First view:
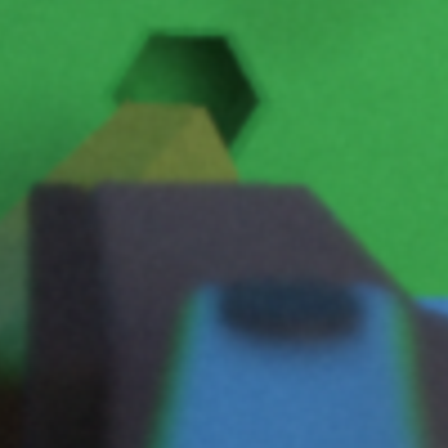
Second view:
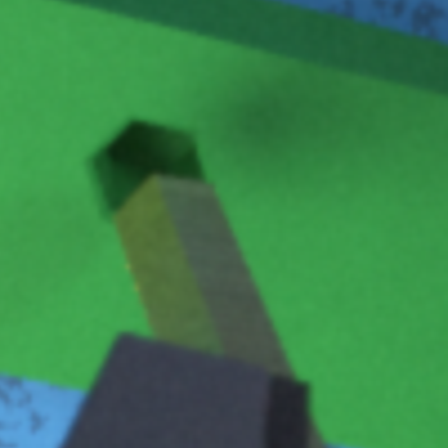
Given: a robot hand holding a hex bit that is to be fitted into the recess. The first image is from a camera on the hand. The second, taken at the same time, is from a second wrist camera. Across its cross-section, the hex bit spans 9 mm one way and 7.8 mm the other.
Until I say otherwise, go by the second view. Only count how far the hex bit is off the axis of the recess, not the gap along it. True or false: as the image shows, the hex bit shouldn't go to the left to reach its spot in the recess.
False

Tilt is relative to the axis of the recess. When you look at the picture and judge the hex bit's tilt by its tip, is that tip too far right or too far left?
The tip is too far left.

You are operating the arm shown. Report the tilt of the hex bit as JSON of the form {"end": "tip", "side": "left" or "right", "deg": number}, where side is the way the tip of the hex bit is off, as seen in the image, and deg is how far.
{"end": "tip", "side": "left", "deg": 10}

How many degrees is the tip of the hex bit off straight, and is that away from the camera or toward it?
3°, toward the camera

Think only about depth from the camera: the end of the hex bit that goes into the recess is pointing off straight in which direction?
Toward the camera

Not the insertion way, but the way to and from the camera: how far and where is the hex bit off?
1 mm too close to the camera

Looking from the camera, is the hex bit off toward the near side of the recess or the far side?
Near side
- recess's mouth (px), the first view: (185, 101)
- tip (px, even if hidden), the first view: (164, 167)
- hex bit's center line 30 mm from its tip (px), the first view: (37, 311)
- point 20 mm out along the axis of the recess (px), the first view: (180, 180)
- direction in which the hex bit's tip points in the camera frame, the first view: [0.26, -0.19, 0.95]
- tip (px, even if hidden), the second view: (169, 222)
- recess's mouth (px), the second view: (150, 176)
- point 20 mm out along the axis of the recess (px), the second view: (152, 291)
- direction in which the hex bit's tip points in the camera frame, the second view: [-0.25, -0.57, 0.78]
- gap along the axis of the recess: 11 mm
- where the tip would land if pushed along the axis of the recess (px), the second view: (167, 161)
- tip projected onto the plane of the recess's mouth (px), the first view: (168, 124)

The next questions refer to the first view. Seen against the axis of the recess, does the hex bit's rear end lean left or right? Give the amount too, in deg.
left, 10°

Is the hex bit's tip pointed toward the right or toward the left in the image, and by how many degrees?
Toward the right, 10°
